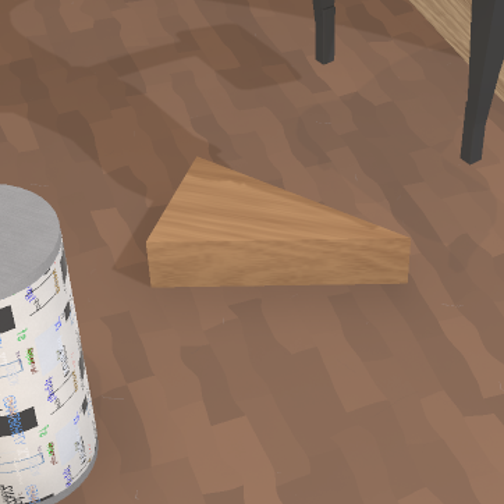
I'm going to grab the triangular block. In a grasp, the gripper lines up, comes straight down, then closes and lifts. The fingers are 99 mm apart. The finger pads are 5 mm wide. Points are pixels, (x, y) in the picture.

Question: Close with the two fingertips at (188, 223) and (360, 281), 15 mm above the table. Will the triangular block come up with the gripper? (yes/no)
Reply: no
